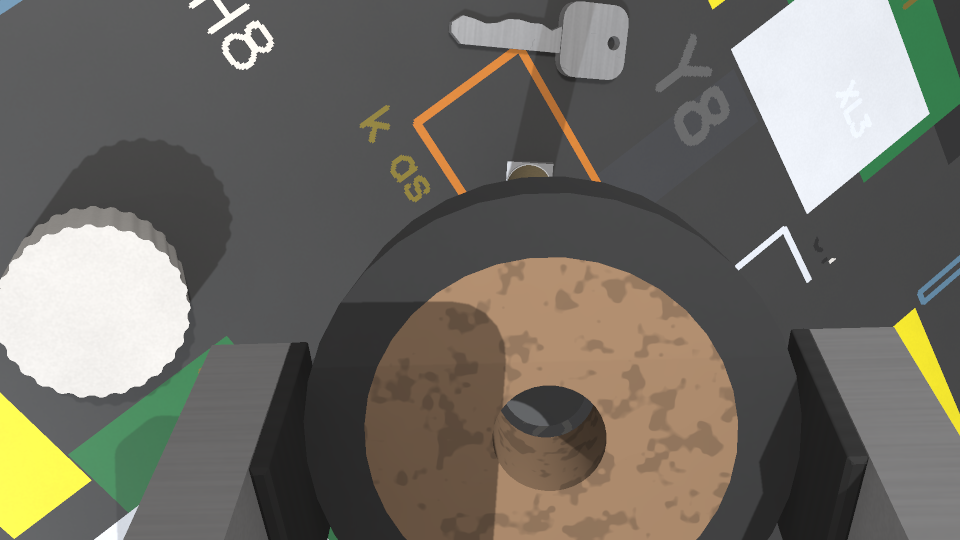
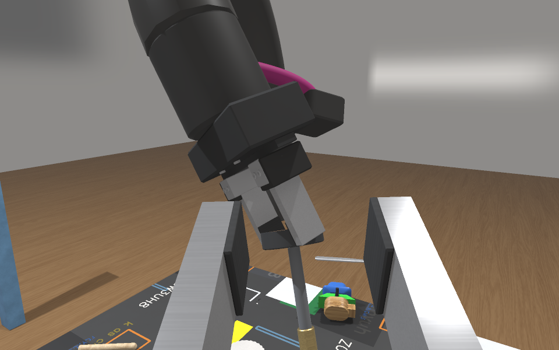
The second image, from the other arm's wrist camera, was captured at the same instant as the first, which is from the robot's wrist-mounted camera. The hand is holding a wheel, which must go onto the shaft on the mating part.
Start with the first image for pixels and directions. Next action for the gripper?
It's lined up and straight, so guide it straight on.
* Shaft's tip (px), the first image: (544, 387)
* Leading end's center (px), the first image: (545, 391)
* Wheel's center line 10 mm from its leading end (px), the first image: (548, 428)
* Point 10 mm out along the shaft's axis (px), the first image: (547, 423)
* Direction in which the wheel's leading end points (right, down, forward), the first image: [0.05, -0.24, 0.97]
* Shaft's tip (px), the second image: (293, 247)
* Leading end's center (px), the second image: (293, 245)
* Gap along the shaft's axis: 1 mm
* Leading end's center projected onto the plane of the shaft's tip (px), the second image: (293, 247)
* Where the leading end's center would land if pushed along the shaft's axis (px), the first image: (545, 386)
